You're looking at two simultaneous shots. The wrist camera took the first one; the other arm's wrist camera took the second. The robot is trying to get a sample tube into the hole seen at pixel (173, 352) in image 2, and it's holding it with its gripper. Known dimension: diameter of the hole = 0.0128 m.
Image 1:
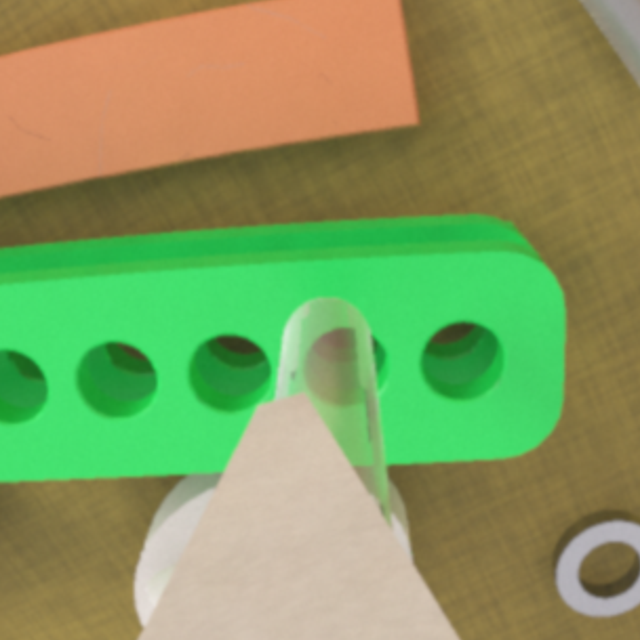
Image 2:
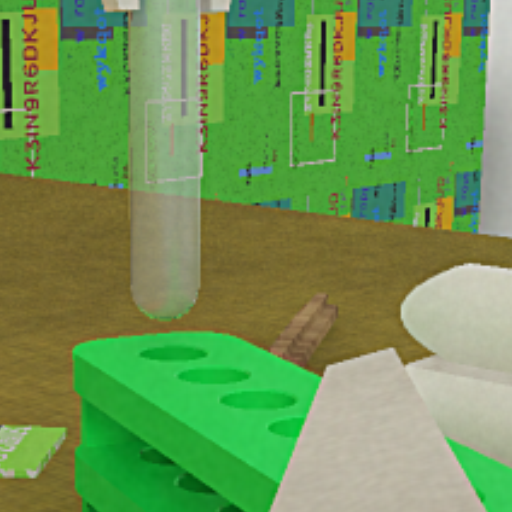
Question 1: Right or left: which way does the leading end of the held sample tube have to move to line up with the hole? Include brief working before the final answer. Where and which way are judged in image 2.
Leading end at [164, 318], hole at [173, 352]
Gap along the axis ≈ 11.4 mm
Pushed straight in, it lands at [164, 383]
Its miss has a component of 8.4 px left
Scale that way ≈ 5.55 px/mm
Offset = 8.4 / 5.55 = 1.5 mm
Answer: right
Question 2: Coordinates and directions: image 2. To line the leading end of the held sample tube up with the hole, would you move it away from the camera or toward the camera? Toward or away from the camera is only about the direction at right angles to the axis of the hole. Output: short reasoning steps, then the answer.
Image 2: leading end at [164, 318], hole at [173, 352]
Image 1: leading end at [327, 328], hole at [463, 362]
Let g be the gap along the axis, d the offset away from image 2's camera, and s the offset to the right in image 2
s ≈ -1.5 mm
In image 2 it looks 5.8 mm out along the axis: 0.97 g + 0.23 d = 5.8
In image 1 it looks -16.0 mm across the axis (right is positive): 0.75 d - 0.66 s = -16.0
Solving: g = 11.4 mm, d = -22.7 mm
Answer: away
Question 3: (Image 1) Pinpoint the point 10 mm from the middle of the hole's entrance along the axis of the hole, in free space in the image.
[472, 386]
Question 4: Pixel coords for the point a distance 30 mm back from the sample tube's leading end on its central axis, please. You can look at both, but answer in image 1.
[326, 411]
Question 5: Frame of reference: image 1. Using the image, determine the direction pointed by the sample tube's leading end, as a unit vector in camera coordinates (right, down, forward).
[0.08, -0.41, 0.91]
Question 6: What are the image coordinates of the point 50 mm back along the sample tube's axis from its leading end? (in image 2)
[164, 18]
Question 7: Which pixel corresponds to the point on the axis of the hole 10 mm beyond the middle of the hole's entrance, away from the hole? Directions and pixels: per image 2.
[173, 300]
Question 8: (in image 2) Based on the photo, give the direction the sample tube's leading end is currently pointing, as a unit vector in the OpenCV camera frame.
[-0.02, 0.97, 0.25]
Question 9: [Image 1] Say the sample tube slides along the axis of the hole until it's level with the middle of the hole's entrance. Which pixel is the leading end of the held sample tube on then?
[327, 304]
